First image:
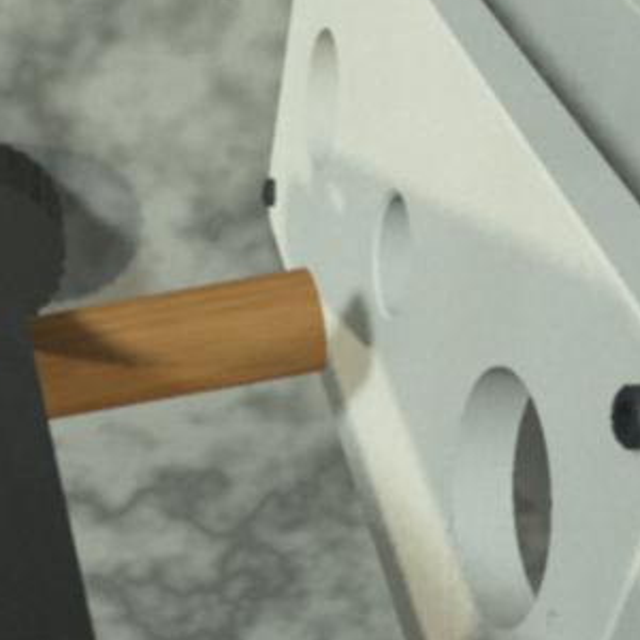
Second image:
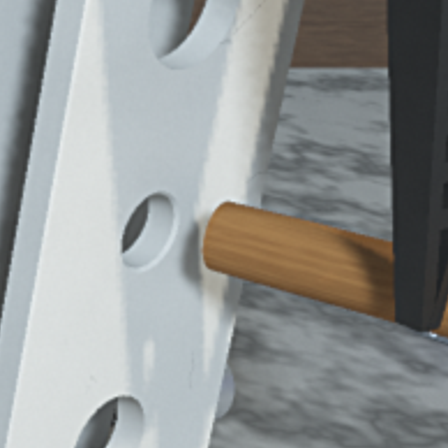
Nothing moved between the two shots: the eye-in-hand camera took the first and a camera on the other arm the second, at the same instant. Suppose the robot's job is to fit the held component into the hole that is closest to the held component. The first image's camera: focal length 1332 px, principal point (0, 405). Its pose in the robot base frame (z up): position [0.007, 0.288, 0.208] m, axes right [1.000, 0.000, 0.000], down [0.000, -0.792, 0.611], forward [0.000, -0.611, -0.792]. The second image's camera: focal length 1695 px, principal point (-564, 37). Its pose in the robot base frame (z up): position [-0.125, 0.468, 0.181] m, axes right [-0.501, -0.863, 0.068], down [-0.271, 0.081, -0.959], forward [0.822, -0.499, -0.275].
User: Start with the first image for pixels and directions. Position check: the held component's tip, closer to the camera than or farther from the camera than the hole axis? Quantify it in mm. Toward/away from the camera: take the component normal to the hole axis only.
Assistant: 3.3 mm farther

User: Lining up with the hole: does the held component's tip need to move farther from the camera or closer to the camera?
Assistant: Closer

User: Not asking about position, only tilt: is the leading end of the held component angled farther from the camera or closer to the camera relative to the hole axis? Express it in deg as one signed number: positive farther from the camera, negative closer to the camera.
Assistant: -1

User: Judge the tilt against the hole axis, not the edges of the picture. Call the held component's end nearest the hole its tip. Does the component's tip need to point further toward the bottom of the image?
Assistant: Yes

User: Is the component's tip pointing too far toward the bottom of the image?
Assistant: No

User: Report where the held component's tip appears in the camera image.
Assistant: (312, 319)

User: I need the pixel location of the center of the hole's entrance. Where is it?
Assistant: (390, 255)

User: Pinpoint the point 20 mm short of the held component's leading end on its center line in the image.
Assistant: (150, 348)

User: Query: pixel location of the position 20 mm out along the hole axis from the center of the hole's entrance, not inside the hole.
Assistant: (222, 255)

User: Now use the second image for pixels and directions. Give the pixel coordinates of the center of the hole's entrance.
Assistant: (150, 232)

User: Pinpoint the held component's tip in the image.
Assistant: (220, 235)

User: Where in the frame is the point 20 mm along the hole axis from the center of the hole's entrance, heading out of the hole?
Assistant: (248, 274)

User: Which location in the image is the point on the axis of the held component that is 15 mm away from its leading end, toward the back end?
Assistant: (305, 258)

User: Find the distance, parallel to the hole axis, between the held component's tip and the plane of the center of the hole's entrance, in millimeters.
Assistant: 8.3 mm

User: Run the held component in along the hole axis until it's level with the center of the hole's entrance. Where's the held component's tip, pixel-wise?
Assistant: (180, 219)

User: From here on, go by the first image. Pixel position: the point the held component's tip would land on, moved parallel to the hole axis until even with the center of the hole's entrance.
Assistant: (380, 319)

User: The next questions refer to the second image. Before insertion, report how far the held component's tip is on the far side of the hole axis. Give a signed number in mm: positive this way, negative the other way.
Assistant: 7.1

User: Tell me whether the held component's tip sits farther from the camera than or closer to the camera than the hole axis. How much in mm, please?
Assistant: 7.1 mm farther
